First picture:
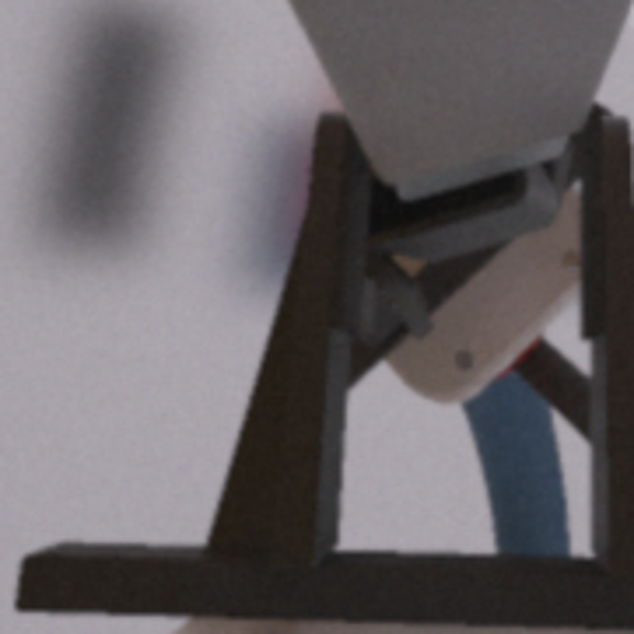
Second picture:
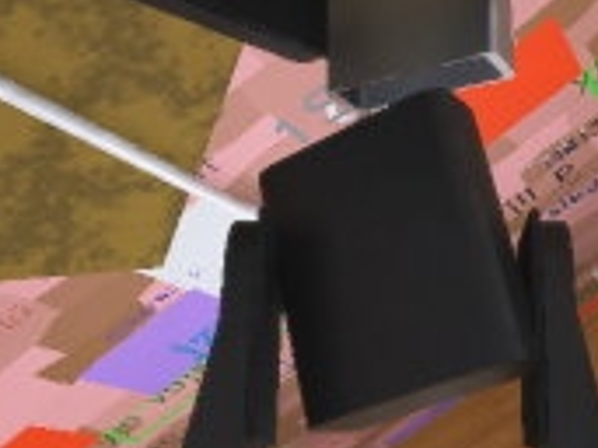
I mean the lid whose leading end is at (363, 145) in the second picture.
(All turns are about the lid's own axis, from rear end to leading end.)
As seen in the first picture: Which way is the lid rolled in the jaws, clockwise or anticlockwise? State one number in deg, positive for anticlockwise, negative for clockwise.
-28
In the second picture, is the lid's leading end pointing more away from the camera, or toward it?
away
